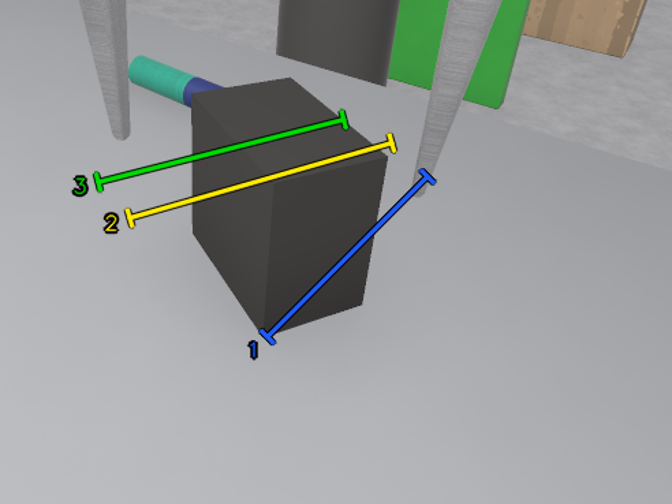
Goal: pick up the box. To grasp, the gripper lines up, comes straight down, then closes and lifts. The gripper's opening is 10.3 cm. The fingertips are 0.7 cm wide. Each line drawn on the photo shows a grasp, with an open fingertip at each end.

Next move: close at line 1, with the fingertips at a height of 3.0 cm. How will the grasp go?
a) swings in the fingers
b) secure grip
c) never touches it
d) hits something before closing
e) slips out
e
